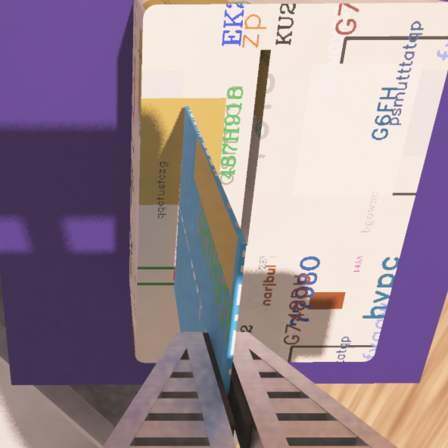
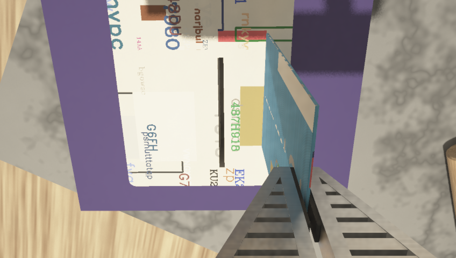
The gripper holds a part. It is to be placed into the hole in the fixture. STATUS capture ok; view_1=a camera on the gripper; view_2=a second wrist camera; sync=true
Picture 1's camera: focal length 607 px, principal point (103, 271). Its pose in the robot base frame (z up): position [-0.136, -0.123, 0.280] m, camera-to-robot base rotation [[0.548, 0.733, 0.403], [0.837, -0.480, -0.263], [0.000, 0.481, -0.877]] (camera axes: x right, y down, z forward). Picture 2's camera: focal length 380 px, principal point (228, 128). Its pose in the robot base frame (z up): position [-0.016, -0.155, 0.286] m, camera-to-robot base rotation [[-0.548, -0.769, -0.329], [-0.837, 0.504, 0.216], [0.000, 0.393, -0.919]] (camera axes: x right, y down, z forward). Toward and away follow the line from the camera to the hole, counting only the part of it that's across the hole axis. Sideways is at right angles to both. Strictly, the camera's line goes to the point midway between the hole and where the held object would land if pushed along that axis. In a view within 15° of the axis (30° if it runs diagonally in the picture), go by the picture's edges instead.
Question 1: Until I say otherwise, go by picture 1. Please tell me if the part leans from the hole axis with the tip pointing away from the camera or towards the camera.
Away
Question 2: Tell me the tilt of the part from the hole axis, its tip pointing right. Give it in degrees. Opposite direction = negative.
1
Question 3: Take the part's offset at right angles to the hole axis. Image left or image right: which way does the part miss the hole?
Image left
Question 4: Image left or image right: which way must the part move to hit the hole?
Image right
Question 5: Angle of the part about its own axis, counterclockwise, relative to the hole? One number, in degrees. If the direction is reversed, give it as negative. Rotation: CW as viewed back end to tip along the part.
0
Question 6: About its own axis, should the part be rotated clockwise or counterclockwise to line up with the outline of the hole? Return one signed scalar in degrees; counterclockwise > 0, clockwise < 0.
0
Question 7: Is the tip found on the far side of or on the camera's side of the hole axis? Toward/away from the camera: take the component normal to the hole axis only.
Far side
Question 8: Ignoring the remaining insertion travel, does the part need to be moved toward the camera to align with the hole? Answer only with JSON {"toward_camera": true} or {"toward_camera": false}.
{"toward_camera": true}
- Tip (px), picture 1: (180, 203)
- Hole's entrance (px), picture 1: (253, 155)
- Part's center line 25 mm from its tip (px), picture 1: (188, 239)
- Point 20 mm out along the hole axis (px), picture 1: (271, 180)
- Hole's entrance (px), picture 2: (221, 115)
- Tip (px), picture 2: (264, 93)
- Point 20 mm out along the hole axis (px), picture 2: (220, 132)
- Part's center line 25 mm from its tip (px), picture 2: (272, 114)
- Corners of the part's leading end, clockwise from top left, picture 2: (266, 36), (268, 36), (263, 143), (261, 143)
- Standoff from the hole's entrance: 4.0 mm
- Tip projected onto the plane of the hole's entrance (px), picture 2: (264, 90)
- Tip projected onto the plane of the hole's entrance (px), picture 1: (179, 197)
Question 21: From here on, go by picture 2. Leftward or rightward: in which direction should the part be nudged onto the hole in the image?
Leftward
